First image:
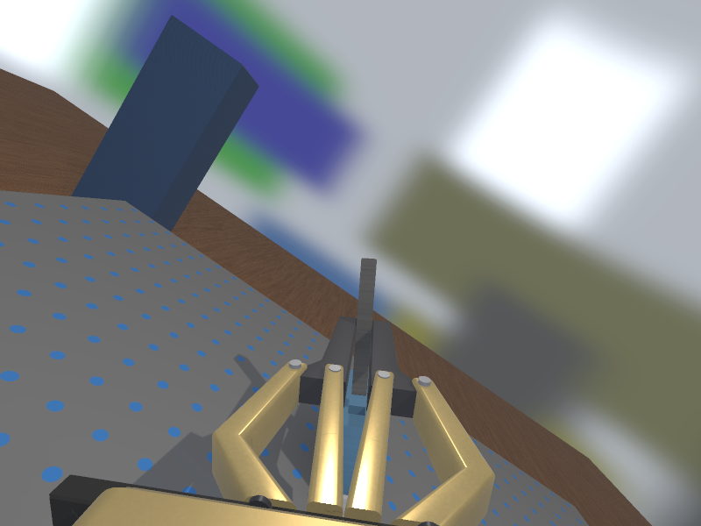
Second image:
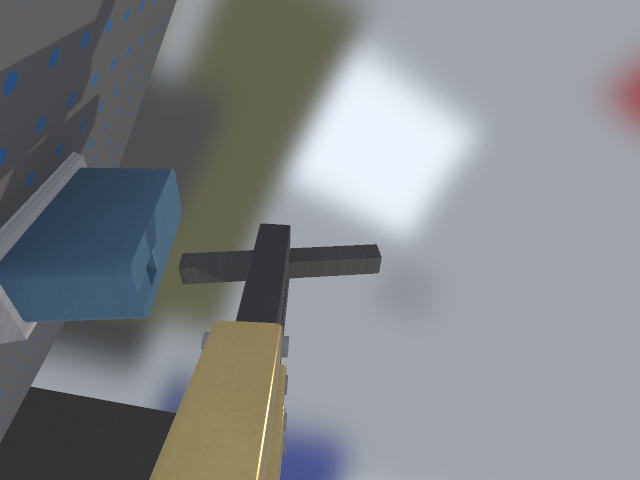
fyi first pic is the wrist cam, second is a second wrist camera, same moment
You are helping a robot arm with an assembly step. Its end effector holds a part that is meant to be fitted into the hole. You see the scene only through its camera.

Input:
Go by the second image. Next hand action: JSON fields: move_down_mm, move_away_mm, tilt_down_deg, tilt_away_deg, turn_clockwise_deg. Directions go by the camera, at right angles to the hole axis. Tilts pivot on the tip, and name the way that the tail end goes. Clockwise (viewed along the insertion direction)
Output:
{"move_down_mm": -0.4, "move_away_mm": -0.1, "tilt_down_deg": 2, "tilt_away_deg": 1, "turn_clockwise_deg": 0}
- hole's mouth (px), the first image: (356, 409)
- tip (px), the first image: (359, 391)
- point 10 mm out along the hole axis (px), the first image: (358, 392)
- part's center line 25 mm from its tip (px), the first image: (362, 347)
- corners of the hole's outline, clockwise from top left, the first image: (348, 404), (365, 406), (364, 415), (347, 412)
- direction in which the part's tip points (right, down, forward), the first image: [-0.07, 0.99, 0.10]
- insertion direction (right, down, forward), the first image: [-0.10, 0.99, 0.11]
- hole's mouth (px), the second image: (152, 268)
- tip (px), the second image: (182, 268)
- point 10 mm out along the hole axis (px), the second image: (181, 267)
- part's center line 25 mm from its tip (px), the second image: (252, 265)
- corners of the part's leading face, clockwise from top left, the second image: (182, 253), (186, 269), (182, 284), (178, 268)
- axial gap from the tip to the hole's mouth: 10 mm
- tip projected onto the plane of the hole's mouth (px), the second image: (152, 269)
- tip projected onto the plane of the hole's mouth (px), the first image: (357, 409)
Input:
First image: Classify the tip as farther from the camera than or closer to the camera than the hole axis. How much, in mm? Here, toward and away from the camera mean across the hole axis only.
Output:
0 mm
